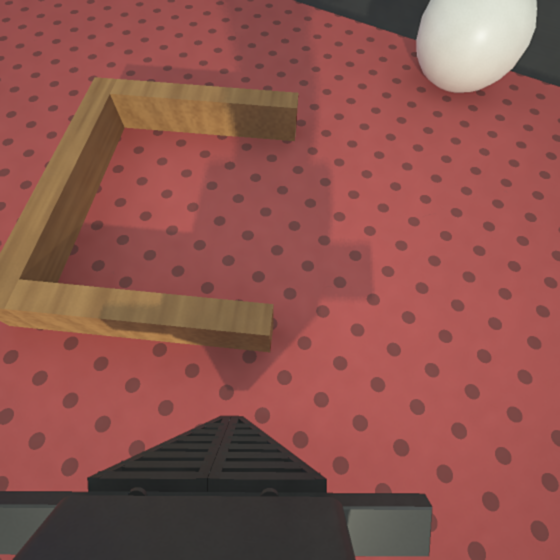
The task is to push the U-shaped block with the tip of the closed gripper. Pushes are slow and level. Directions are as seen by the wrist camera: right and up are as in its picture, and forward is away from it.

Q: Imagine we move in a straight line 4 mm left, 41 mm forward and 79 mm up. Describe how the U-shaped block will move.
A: It slides, and turns counterclockwise by about 15° (seen from above).

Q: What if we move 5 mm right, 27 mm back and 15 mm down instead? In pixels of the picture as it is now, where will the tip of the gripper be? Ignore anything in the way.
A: (234, 493)

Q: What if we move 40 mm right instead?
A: (328, 420)
